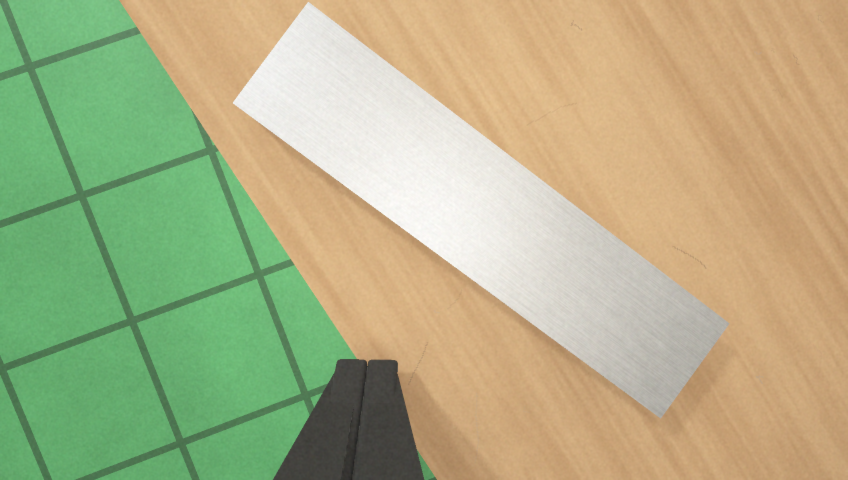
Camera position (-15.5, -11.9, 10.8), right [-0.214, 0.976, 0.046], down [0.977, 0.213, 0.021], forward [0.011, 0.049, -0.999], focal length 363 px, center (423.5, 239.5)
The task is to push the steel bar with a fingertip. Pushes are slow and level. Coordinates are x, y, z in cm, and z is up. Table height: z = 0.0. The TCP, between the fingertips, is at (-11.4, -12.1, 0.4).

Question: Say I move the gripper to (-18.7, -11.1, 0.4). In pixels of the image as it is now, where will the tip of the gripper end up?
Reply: (458, 127)

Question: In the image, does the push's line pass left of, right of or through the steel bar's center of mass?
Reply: Left of it

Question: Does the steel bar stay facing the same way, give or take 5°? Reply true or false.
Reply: false
